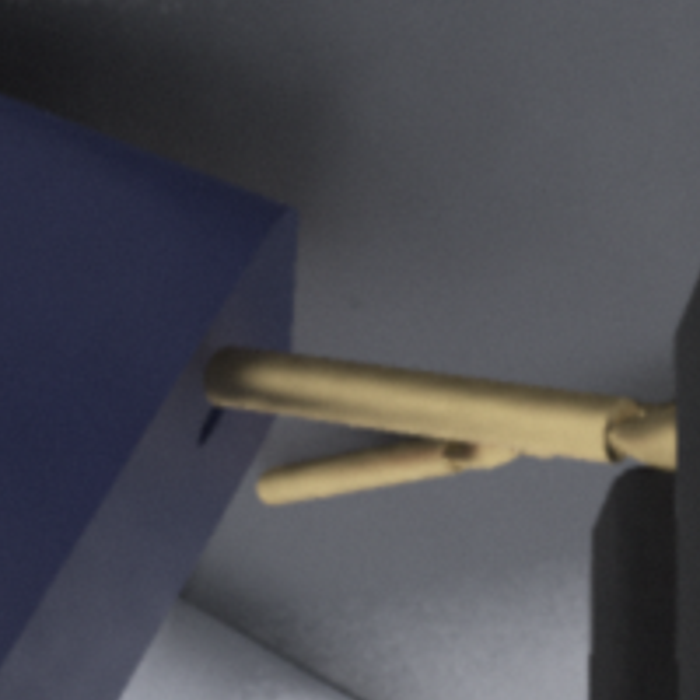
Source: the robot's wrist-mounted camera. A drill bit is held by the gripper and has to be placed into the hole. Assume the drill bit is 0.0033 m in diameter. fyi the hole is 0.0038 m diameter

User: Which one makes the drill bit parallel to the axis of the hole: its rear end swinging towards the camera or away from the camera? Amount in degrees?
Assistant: 33 degrees away
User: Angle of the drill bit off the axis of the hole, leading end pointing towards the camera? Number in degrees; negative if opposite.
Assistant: -33
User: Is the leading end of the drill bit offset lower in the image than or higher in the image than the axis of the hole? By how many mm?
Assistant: 2.3 mm higher
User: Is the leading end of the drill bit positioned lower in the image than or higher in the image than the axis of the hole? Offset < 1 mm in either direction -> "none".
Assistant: Higher
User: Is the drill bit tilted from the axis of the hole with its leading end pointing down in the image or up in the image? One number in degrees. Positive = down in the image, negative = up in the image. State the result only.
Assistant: 9
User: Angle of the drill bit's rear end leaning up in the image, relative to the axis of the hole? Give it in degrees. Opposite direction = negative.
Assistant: 9
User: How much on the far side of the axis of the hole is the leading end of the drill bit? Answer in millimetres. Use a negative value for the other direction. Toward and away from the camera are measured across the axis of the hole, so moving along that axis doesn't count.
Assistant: -7.9
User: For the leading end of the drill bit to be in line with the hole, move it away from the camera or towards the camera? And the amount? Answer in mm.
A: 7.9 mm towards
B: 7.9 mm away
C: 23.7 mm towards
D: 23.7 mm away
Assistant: B
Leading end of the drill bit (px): (221, 374)
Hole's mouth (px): (214, 416)
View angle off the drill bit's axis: 47 degrees
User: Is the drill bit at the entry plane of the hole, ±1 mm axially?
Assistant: Yes
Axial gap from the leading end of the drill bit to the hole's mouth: 0.9 mm
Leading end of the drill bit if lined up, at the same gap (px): (228, 421)
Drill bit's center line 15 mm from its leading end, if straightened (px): (476, 469)
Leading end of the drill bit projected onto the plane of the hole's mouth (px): (206, 368)
